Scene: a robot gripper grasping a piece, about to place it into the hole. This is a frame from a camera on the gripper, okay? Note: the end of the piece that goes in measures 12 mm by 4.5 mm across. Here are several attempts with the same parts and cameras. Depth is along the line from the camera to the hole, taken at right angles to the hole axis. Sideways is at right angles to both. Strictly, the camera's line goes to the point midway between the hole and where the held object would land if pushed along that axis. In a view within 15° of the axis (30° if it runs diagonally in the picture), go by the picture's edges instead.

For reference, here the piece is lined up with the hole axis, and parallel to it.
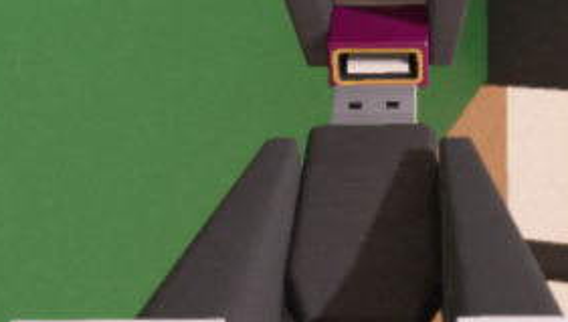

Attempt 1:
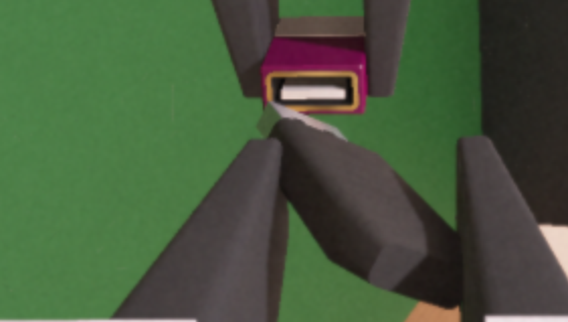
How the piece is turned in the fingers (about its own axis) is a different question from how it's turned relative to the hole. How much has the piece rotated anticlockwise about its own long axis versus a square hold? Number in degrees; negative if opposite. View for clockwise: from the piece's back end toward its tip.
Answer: -31

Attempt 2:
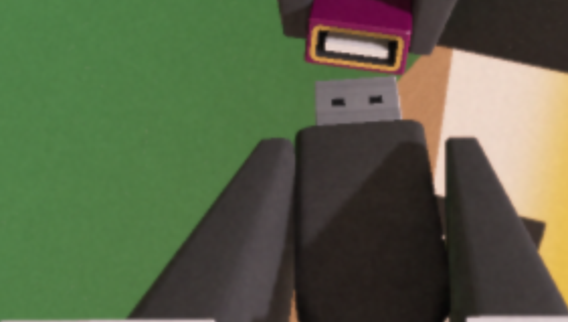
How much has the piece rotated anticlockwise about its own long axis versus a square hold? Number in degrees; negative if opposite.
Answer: 0

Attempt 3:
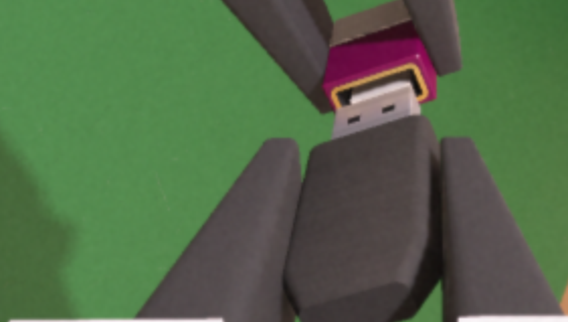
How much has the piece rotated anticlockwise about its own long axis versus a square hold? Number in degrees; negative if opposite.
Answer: 19

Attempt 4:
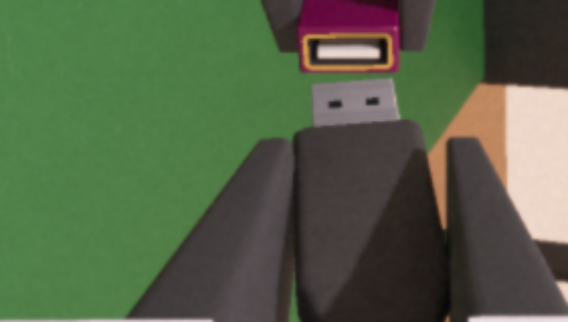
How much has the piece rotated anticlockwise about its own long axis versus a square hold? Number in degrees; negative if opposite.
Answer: 0

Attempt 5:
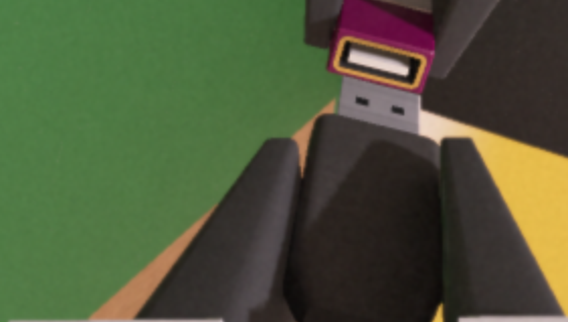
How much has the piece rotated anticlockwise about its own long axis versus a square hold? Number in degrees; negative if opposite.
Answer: -17

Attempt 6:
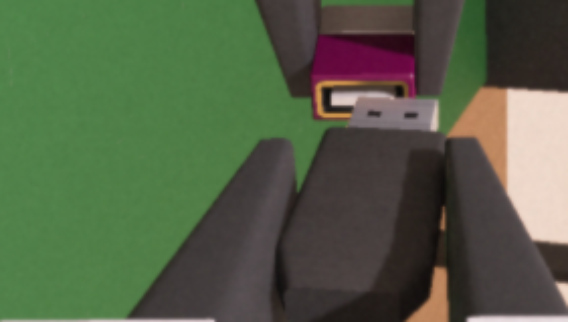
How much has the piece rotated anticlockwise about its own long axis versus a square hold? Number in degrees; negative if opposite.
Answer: 0

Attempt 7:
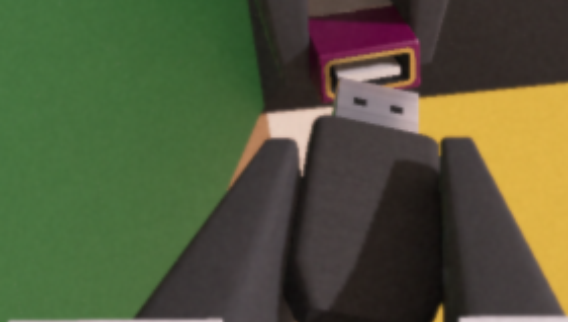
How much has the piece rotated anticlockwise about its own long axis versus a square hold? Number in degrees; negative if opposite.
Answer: -15
